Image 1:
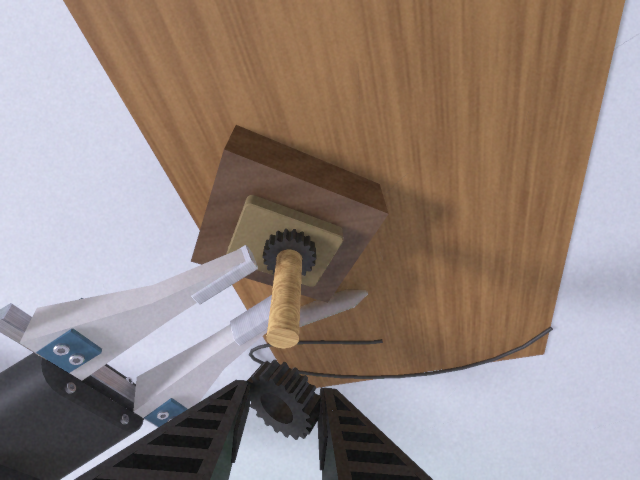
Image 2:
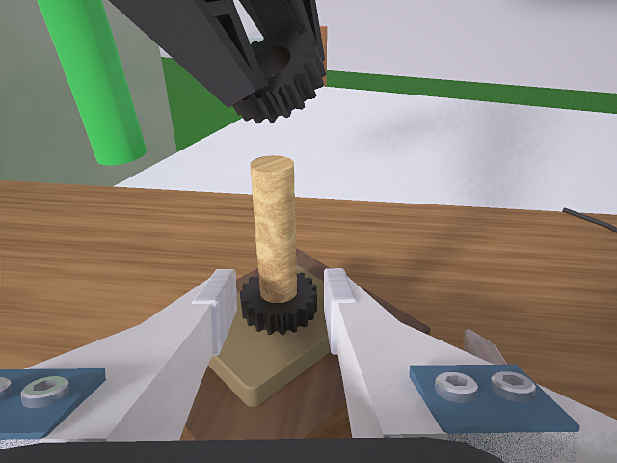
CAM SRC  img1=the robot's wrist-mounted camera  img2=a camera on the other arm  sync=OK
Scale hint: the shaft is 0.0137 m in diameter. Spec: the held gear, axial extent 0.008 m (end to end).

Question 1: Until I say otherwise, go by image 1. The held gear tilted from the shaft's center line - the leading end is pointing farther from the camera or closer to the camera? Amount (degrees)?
8 deg farther
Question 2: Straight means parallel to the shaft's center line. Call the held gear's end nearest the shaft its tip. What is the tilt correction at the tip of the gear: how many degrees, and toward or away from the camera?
8° toward the camera
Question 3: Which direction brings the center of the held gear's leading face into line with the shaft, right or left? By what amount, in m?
0.004 m left
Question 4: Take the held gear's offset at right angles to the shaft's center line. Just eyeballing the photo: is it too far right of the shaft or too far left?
It's too far right.
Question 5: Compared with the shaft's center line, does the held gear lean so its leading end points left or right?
right
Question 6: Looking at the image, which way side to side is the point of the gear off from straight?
Right
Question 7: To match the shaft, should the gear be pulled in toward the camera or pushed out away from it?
Pulled in
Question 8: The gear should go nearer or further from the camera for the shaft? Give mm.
Nearer, 1 mm.
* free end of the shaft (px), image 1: [282, 338]
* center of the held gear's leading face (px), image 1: [289, 390]
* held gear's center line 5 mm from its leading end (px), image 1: [281, 401]
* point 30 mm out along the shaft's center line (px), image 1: [276, 409]
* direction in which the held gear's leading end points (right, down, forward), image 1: [0.48, -0.41, 0.77]
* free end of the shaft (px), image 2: [272, 163]
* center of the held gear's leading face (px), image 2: [279, 87]
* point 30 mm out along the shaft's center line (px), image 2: [266, 61]
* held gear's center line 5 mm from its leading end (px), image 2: [272, 73]
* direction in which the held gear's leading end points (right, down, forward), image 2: [0.34, 0.53, 0.78]
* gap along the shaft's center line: 0.022 m
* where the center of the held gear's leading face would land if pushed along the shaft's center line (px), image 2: [282, 159]
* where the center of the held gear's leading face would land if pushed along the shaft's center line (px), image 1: [292, 340]
